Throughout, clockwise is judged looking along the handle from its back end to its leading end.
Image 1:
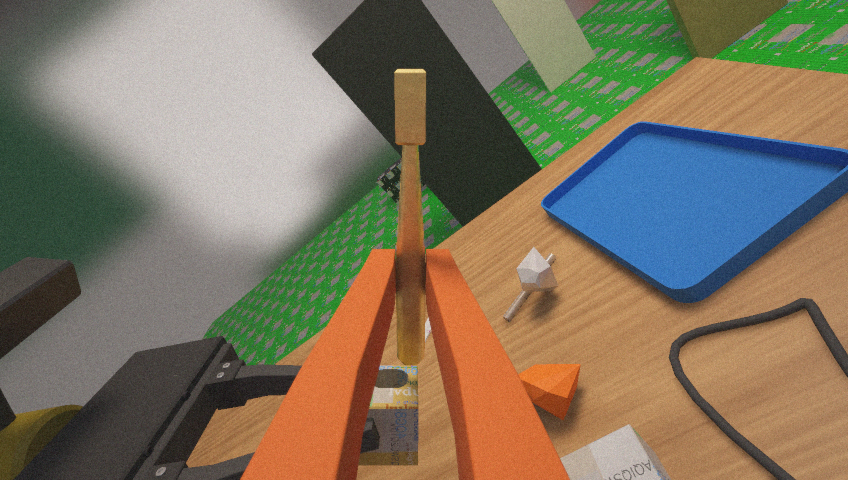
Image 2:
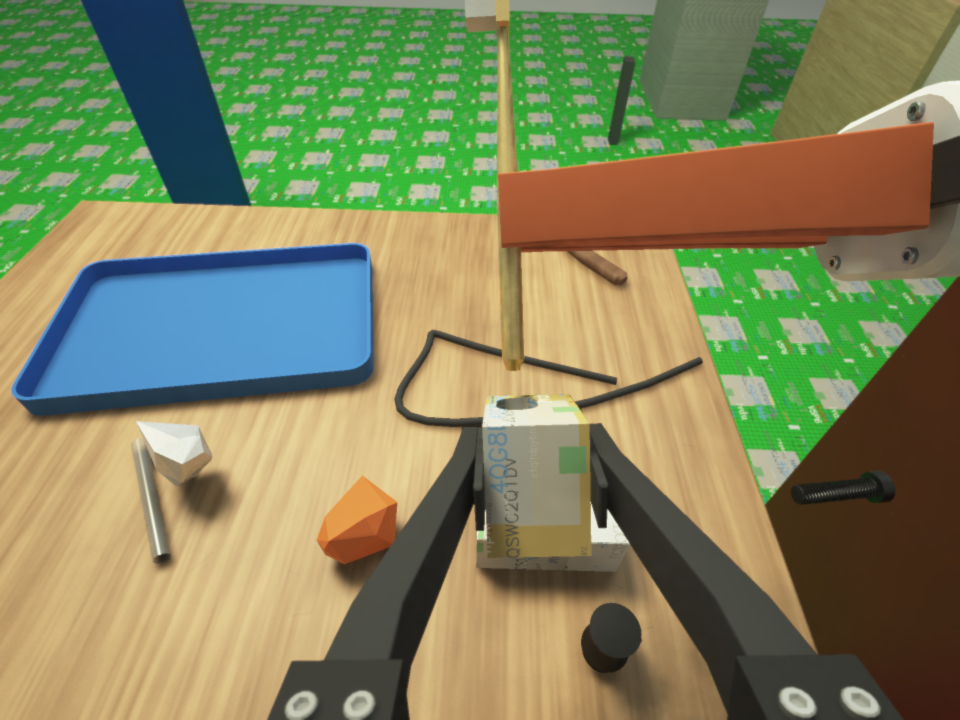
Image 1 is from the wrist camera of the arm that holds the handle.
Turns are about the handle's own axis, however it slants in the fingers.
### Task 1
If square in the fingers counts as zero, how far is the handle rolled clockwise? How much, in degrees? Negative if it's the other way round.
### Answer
0
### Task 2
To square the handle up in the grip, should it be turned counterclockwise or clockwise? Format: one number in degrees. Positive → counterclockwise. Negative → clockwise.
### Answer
0
